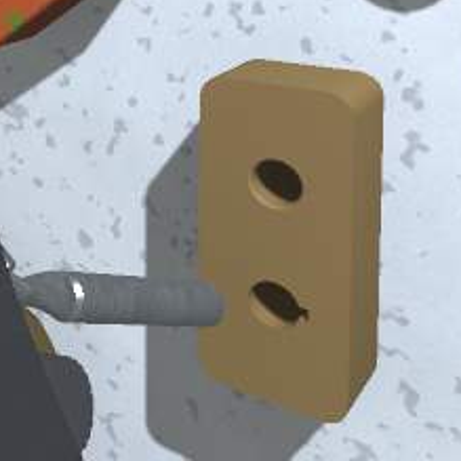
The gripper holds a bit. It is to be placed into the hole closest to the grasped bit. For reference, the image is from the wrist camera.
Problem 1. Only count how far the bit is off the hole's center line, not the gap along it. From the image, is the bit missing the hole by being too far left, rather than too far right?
No

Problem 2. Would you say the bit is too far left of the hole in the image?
No

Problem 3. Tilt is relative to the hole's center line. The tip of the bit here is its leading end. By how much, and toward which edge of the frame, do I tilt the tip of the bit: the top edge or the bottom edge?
18° toward the top edge

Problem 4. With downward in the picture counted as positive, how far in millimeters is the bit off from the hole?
+4 mm

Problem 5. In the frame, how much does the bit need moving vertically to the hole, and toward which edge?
4 mm, toward the top edge

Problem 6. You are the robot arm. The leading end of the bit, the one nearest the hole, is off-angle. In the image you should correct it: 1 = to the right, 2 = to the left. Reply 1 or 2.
2

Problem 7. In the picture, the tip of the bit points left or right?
right
